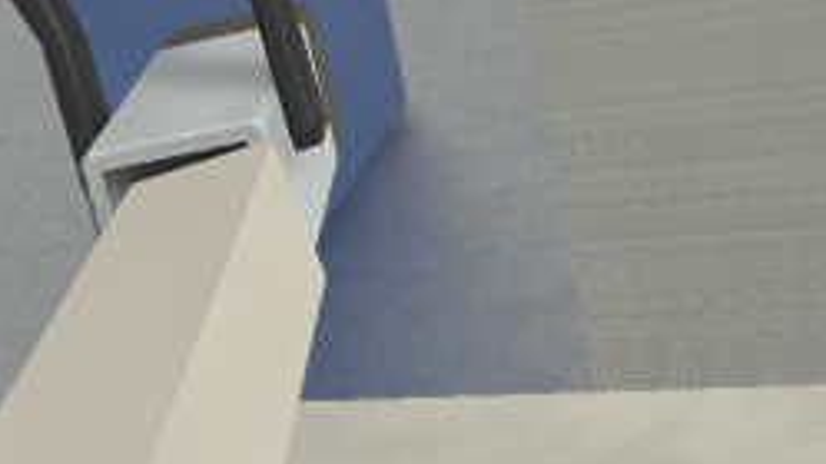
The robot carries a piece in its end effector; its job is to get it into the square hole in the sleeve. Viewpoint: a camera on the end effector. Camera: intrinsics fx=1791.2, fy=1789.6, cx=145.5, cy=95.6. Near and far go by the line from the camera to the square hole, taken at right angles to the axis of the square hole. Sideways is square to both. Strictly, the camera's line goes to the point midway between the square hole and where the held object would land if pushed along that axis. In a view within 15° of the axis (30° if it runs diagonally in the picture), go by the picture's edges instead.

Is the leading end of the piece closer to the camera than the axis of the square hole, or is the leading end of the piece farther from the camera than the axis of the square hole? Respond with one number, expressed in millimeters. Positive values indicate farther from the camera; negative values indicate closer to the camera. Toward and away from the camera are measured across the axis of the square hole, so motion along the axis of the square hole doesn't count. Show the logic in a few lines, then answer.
Leading end at [228, 231], square hole at [192, 227]
Gap along the axis ≈ 3.3 mm
Pushed straight in, it lands at [232, 219]
Its miss has a component of 22.4 px closer to the camera
Scale that way ≈ 9.62 px/mm
Offset = 22.4 / 9.62 = 2.3 mm
Answer: -2.3
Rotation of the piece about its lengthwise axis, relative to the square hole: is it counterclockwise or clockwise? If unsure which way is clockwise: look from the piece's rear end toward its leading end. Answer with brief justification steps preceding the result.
Across its leading end, its midline runs from [158, 252] to [299, 208]
Matched to the square hole, that would run from [155, 245] to [301, 216]
So it's rolled about 6° counterclockwise
Answer: Counterclockwise
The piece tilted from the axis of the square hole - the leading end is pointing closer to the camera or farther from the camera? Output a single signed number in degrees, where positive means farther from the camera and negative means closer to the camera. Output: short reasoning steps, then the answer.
If it were straight, the piece would be seen about 21° from end-on
It's seen about 21° from end-on
Its rear end leans 21 - 21 = 0°
Answer: 0
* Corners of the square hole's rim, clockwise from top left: [100, 171], [247, 140], [284, 283], [140, 310]
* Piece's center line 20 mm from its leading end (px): [197, 310]
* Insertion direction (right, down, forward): [0.17, -0.26, 0.95]
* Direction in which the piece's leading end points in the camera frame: [0.17, -0.26, 0.95]
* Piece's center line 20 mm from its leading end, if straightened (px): [197, 310]
